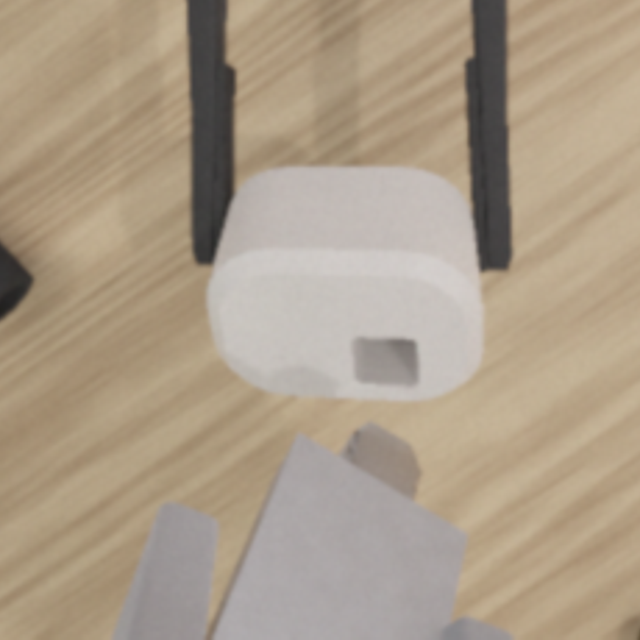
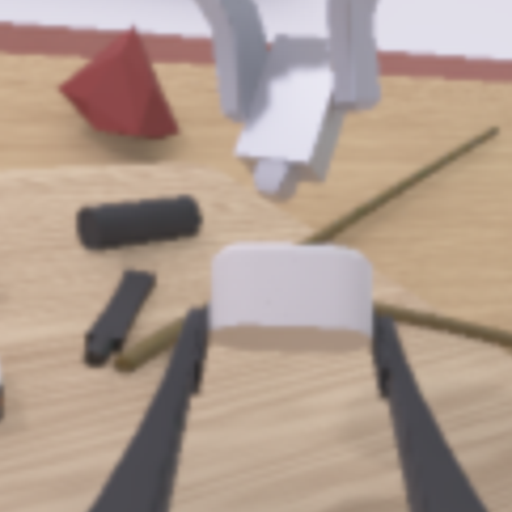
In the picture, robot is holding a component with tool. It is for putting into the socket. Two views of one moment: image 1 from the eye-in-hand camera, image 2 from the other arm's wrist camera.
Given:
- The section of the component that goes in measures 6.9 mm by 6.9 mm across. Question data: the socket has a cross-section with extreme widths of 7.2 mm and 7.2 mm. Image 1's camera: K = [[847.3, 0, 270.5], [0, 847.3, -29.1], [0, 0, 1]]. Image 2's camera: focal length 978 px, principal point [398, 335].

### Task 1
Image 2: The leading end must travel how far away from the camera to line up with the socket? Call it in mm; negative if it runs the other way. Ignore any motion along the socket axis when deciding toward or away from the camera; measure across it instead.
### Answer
+3.5
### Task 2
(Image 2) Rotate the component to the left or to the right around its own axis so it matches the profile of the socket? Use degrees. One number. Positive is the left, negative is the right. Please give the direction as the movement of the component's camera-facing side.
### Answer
-24
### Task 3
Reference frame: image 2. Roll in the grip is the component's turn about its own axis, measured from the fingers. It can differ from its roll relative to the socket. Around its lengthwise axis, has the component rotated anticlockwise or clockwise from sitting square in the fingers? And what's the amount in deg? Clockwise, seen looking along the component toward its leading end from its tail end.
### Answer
0°
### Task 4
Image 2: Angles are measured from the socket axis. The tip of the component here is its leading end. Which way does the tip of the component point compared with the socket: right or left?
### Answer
Left
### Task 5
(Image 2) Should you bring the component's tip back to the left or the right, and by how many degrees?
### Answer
The right, 15°
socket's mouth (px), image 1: [385, 362]
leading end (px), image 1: [383, 445]
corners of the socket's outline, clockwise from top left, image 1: [350, 337], [417, 339], [419, 387], [355, 384]
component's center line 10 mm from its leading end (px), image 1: [351, 548]
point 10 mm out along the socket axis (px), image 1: [383, 445]
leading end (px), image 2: [270, 197]
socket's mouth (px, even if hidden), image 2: [269, 264]
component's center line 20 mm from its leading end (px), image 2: [299, 108]
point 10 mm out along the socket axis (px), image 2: [271, 216]
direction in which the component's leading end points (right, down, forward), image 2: [-0.26, 0.93, -0.27]
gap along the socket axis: 12.6 mm
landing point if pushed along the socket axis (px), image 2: [268, 258]
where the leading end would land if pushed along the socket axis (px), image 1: [386, 339]
